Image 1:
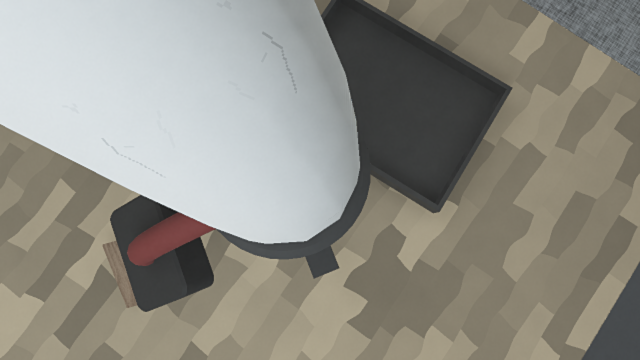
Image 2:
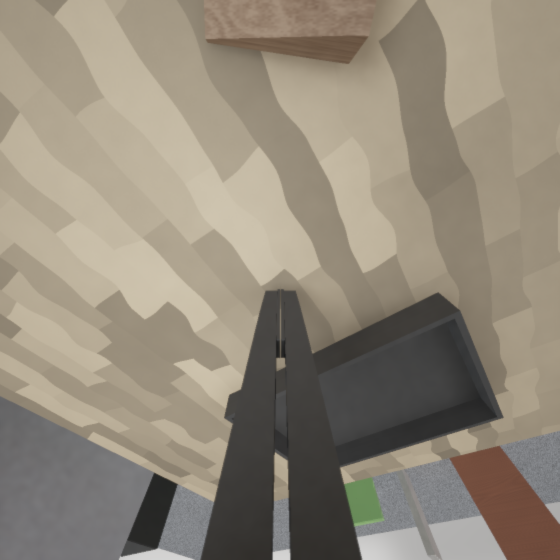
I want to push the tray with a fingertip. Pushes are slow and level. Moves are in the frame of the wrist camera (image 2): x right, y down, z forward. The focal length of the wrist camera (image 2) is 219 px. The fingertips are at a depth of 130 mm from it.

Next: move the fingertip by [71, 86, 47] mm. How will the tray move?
It slides, and turns clockwise by about 15° (seen from above).

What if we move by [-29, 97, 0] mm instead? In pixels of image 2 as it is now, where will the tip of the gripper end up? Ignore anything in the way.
[231, 459]

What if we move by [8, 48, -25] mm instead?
[297, 402]

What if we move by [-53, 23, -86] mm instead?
[19, 443]
